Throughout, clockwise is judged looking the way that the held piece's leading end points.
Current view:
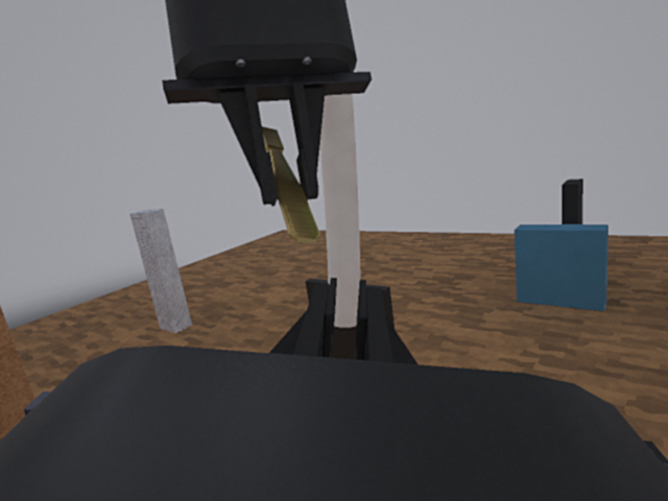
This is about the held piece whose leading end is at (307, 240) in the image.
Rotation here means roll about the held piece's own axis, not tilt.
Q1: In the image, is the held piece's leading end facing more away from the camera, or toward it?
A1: toward
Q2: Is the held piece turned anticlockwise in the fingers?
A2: yes
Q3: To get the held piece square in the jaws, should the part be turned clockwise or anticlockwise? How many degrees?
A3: 18° clockwise
